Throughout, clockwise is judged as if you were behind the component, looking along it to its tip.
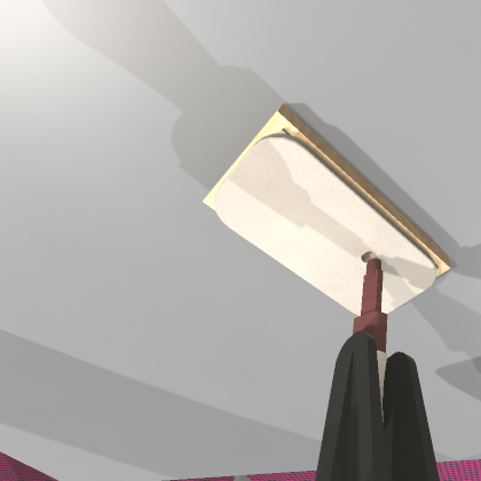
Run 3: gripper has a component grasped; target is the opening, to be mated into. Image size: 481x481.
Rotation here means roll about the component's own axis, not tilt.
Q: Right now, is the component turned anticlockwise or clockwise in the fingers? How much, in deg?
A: 4.5 deg clockwise
